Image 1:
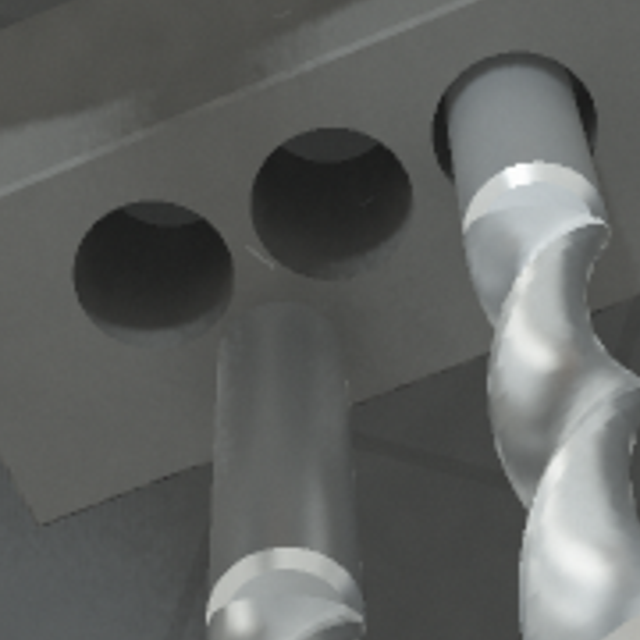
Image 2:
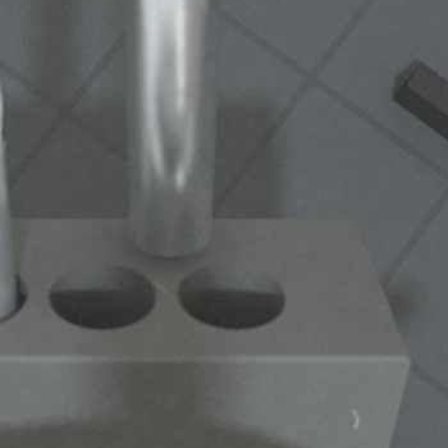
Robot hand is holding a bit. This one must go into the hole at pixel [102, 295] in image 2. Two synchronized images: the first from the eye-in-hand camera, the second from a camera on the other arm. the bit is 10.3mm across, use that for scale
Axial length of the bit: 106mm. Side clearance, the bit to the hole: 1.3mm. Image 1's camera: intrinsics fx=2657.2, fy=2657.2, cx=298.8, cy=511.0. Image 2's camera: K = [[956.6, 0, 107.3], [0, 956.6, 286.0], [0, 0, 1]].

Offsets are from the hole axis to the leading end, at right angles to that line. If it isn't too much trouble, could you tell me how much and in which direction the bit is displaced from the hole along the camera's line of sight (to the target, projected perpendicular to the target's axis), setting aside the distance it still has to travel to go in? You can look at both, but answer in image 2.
10.2 mm away from the camera

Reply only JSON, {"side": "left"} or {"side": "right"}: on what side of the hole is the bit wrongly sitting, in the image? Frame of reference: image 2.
{"side": "right"}

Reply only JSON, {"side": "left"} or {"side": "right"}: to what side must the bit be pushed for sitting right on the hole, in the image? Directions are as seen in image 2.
{"side": "left"}

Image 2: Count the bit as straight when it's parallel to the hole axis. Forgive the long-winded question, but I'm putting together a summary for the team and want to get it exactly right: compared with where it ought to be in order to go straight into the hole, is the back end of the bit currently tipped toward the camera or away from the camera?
Toward

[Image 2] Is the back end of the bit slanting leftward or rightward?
It slants leftward.

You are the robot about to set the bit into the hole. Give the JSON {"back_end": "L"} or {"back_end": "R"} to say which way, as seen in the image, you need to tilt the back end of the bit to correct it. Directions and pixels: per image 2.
{"back_end": "R"}

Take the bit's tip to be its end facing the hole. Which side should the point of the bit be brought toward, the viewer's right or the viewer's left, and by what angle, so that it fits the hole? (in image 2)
The viewer's left, 2°
